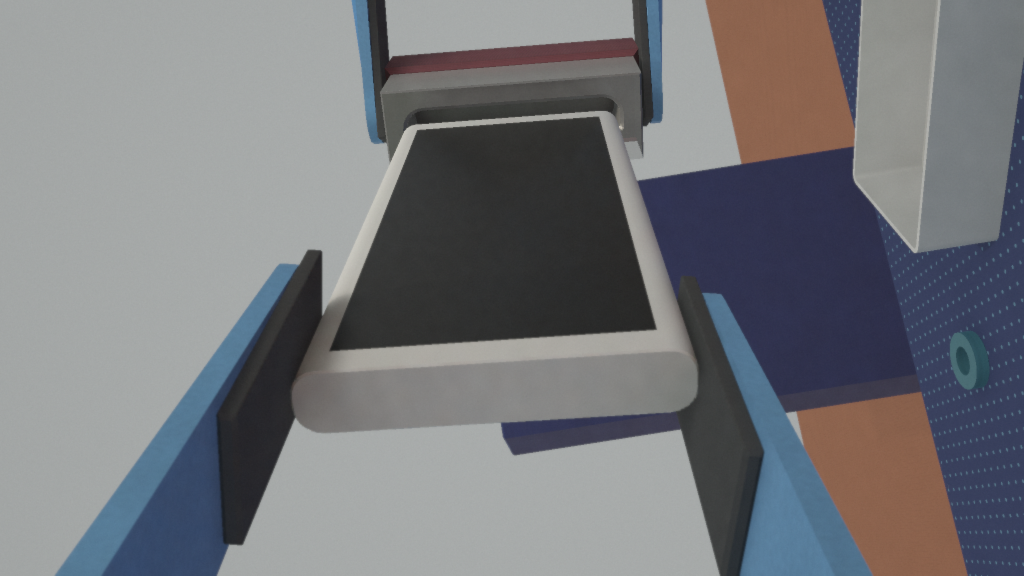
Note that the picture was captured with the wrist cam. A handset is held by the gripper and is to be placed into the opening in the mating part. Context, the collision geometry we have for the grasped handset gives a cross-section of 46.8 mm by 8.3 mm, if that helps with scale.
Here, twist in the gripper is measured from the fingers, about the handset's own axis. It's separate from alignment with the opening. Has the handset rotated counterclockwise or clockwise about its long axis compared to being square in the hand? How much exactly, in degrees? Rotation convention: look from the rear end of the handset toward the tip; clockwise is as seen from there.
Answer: 9° counterclockwise
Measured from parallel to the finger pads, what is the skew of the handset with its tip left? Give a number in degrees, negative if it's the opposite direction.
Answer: 0
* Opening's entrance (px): [513, 126]
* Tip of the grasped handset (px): [509, 136]
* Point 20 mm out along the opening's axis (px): [511, 150]
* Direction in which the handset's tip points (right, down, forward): [0.01, -0.40, 0.92]
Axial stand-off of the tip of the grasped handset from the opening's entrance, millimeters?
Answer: Unclear from nearly end-on: about 3 to 27 mm. A side view would settle it.
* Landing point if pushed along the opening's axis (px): [510, 125]
